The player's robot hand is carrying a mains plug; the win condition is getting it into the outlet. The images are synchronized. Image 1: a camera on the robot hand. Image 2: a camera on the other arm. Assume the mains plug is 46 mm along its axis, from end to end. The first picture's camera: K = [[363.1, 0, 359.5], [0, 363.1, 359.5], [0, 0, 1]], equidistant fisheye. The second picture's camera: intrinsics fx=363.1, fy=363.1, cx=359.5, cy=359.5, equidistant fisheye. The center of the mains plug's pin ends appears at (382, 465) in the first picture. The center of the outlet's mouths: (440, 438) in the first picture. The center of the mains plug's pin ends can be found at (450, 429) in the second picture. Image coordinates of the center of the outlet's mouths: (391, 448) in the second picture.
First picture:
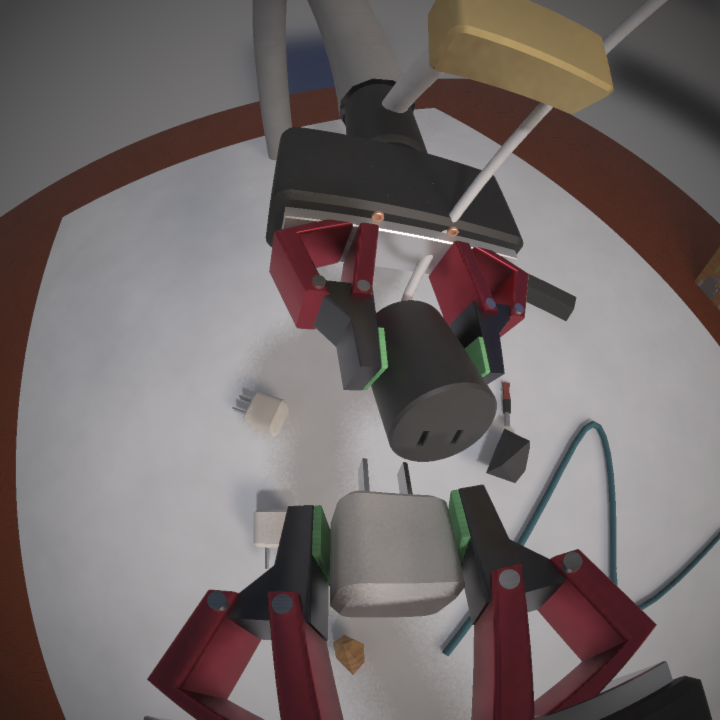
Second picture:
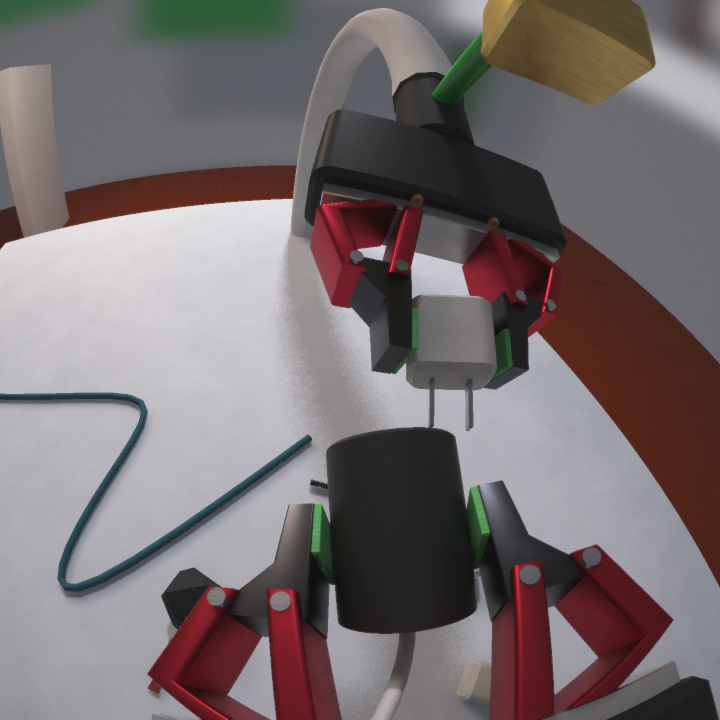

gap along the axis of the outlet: 5.3 mm

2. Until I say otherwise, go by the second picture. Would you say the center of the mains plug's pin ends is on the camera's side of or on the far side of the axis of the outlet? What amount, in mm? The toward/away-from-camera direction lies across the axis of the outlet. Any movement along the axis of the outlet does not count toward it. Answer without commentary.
8.1 mm to the far side

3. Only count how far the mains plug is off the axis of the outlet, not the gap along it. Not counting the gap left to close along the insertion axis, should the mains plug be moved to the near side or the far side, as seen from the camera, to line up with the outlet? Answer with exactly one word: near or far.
near

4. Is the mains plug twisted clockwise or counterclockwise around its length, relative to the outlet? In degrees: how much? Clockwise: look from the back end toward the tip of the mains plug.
0°
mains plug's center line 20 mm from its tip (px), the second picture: (450, 372)
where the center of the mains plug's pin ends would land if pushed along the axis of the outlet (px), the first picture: (378, 452)
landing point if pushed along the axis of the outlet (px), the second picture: (452, 445)

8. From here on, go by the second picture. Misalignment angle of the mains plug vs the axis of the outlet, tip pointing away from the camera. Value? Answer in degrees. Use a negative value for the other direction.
2

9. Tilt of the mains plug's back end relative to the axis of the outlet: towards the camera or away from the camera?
towards
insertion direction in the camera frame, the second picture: [0.08, 0.89, -0.45]

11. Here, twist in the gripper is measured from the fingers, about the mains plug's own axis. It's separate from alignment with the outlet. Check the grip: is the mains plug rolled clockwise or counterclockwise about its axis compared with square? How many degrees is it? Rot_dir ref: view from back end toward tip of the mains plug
19° clockwise

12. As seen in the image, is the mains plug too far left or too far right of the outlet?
Too far right

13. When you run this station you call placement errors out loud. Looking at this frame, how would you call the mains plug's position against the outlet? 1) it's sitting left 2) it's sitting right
2

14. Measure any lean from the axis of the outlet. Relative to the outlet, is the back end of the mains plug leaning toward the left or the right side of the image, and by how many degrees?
Toward the right side, 10 degrees
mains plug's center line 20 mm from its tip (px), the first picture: (388, 520)
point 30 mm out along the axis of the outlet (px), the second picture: (381, 360)
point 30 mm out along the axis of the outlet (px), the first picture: (473, 517)
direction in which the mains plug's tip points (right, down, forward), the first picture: [-0.04, -0.56, 0.83]
